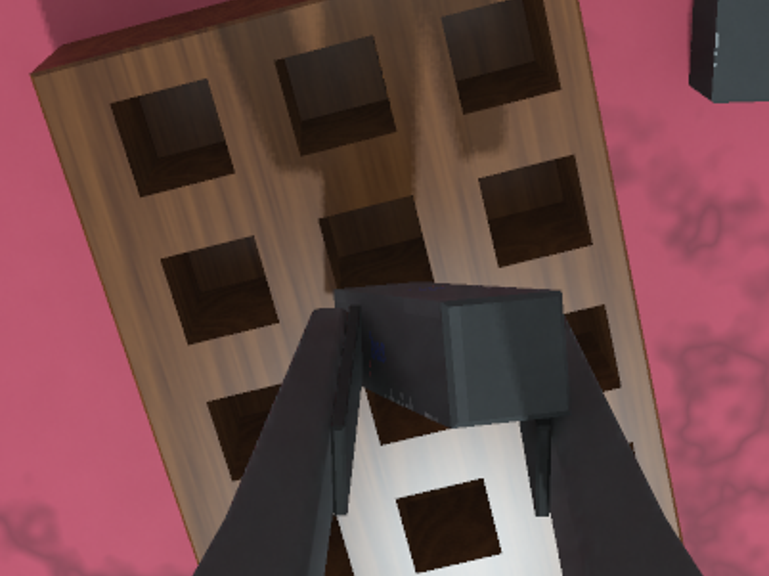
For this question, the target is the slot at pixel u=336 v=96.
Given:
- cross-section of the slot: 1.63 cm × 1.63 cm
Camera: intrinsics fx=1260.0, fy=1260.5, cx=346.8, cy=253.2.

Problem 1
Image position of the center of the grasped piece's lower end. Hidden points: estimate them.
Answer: (378, 328)
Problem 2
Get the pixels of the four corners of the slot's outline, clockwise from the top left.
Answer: (273, 60), (373, 34), (397, 131), (300, 156)
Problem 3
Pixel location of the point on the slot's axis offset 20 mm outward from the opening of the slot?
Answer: (338, 125)
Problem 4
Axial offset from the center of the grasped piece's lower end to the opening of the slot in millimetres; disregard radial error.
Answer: Can't tell exactly when looking along the axis: roughly 0 to 15 mm. A look from the side would help.
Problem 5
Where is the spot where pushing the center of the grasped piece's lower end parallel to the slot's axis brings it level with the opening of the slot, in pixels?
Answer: (376, 308)
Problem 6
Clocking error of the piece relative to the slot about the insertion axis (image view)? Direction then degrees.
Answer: CW 12 deg
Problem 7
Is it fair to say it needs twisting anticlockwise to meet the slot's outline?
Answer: Yes
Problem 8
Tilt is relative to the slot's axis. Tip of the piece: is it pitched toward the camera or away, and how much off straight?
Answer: Away, 18°
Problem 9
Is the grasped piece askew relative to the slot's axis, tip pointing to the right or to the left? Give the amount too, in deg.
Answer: Left, 12°
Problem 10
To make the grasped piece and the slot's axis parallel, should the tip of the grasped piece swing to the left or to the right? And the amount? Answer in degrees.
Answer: Right, 12°
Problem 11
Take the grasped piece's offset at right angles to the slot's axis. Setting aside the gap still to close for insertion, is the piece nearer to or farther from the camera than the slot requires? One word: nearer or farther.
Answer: farther
